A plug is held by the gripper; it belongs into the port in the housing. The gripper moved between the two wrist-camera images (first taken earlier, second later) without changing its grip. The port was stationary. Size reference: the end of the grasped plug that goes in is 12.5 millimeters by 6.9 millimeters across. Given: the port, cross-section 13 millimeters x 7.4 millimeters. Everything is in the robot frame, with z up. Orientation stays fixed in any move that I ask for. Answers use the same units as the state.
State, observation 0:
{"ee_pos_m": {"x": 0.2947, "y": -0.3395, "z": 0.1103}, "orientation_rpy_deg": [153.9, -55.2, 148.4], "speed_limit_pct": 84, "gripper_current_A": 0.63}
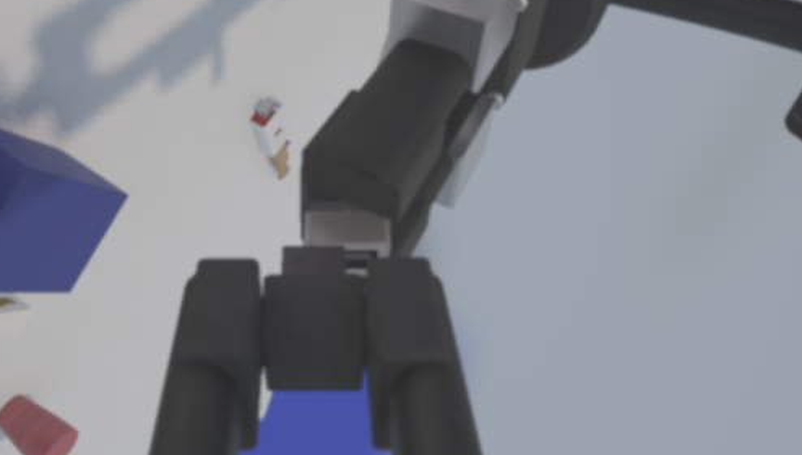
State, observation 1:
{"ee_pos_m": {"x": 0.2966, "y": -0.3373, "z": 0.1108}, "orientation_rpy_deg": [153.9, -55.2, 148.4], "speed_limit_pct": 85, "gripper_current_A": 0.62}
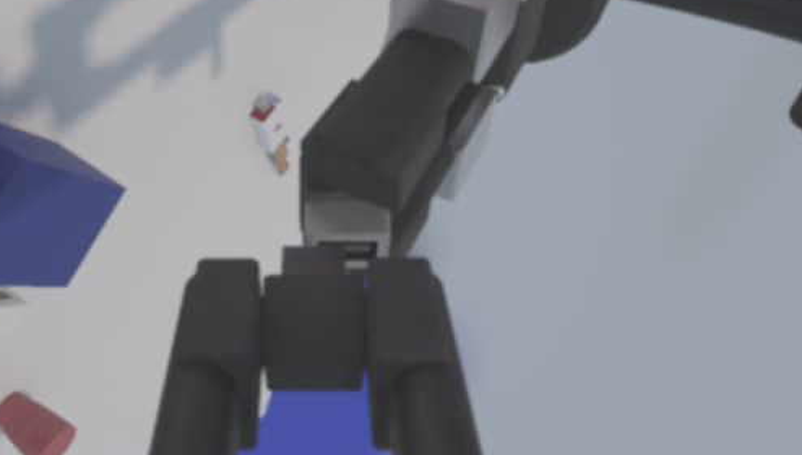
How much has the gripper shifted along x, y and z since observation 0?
{"x": 0.0019, "y": 0.0022, "z": 0.0005}
